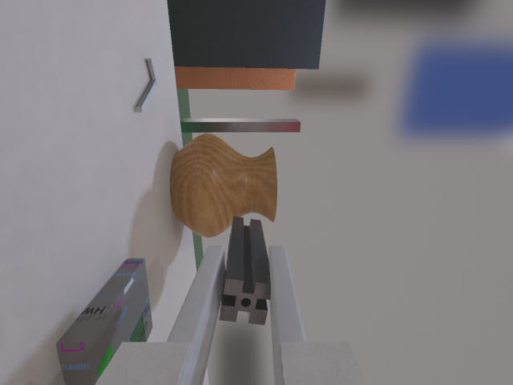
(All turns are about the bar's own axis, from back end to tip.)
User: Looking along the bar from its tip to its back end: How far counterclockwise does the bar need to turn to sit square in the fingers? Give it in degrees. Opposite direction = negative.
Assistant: -10

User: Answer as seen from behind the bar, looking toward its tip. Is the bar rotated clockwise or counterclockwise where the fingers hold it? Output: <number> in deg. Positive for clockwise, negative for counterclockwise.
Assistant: 10
